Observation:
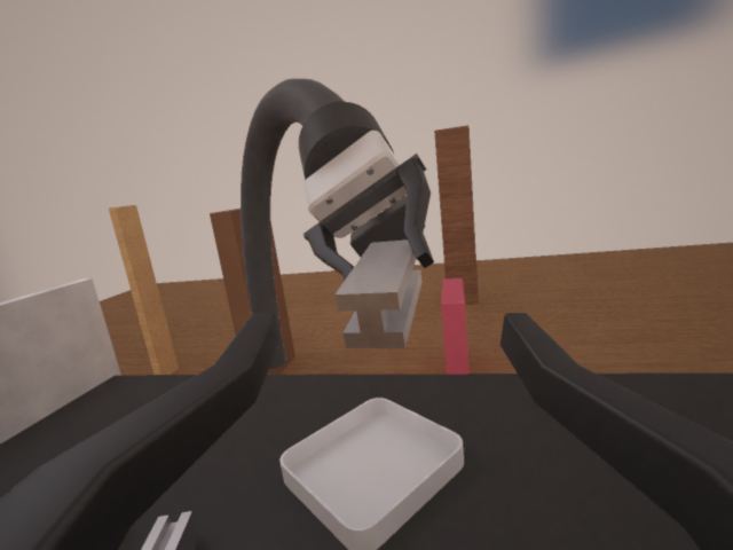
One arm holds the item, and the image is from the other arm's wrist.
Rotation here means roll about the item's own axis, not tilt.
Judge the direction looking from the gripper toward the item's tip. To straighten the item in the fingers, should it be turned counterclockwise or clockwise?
clockwise
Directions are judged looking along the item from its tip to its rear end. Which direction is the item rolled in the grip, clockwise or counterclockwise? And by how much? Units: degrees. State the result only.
clockwise, 27°
